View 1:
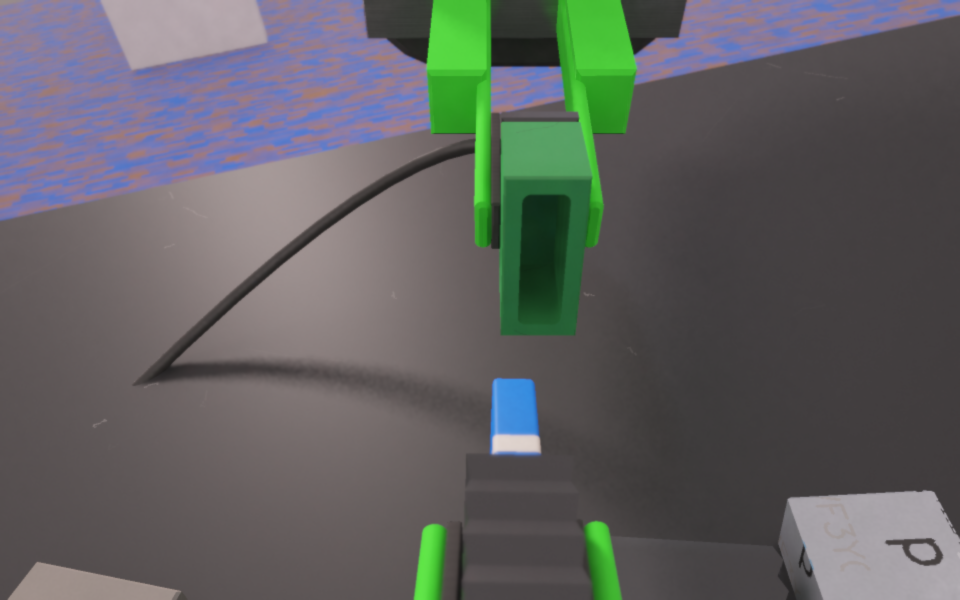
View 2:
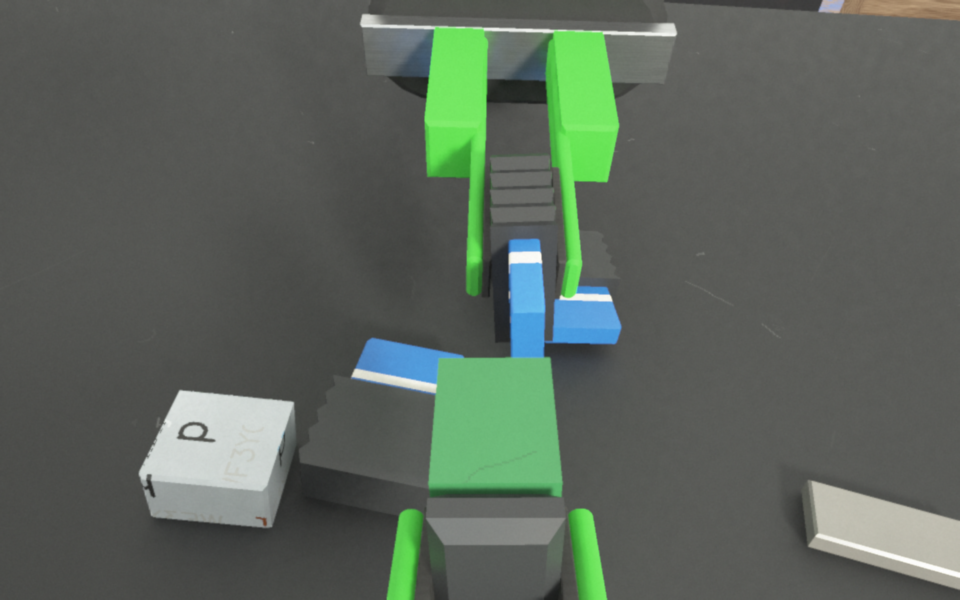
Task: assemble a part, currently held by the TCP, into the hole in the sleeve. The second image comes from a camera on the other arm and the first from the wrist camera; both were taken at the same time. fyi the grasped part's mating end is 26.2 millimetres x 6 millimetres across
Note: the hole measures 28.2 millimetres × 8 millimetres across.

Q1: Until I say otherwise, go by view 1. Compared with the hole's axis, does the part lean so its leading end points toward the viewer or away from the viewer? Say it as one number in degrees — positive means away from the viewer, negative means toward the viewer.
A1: 7
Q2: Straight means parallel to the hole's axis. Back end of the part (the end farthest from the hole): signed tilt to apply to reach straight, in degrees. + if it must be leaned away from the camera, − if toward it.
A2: 7°
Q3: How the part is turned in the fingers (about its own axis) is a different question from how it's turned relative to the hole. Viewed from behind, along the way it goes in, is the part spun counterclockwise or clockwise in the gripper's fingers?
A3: clockwise
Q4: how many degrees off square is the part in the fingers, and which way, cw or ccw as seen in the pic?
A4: 4° cw
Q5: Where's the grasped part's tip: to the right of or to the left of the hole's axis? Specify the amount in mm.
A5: Left, 7.2 mm
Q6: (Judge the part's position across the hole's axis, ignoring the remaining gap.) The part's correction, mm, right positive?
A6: 7.2 mm
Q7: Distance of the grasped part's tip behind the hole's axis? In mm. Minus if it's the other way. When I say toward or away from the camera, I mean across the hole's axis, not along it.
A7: 11.0
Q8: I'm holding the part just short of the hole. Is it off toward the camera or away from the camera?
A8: It's off away from the camera.
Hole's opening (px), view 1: (542, 264)
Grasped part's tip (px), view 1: (509, 442)
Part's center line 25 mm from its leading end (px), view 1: (515, 586)
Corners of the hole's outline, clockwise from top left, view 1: (522, 194), (571, 194), (560, 324), (517, 324)
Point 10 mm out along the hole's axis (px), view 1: (546, 300)
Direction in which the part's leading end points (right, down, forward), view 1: [0.01, -0.54, 0.84]
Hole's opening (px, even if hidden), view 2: (495, 444)
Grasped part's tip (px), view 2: (527, 359)
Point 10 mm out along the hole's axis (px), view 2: (494, 393)
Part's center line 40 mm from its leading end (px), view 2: (520, 223)
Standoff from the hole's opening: 30.1 mm
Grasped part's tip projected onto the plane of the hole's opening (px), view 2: (536, 494)
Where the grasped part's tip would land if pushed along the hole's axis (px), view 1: (505, 314)
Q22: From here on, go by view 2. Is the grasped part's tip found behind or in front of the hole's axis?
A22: Behind
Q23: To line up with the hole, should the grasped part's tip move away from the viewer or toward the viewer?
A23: Toward
